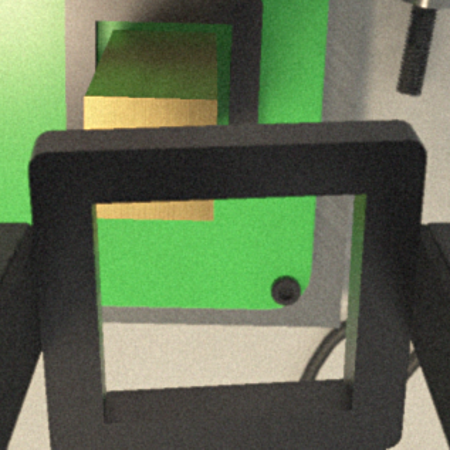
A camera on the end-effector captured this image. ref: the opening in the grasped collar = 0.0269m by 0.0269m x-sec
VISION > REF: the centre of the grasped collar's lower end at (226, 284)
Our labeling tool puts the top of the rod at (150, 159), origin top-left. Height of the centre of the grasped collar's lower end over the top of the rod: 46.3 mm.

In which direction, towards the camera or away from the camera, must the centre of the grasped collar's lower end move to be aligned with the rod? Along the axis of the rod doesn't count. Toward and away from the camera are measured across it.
away

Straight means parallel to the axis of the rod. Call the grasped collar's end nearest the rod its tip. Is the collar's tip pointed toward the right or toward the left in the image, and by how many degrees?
Toward the left, 4°

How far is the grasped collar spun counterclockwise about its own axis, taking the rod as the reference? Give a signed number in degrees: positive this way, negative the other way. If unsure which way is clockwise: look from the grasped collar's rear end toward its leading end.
+2

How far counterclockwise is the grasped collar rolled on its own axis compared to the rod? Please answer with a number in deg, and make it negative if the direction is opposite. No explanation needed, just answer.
+2

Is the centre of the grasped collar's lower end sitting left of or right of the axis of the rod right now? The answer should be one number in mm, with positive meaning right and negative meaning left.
+11.0

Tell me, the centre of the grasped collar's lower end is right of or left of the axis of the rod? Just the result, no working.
right

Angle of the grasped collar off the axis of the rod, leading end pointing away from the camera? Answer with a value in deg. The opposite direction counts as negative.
-5

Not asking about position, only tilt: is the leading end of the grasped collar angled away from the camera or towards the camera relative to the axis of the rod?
towards
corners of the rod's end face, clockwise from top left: (84, 96), (217, 100), (213, 220), (85, 217)
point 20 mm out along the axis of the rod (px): (140, 217)
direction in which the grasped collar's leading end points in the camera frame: [-0.08, -0.34, 0.94]
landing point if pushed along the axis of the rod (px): (222, 129)
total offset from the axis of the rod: 12.6 mm
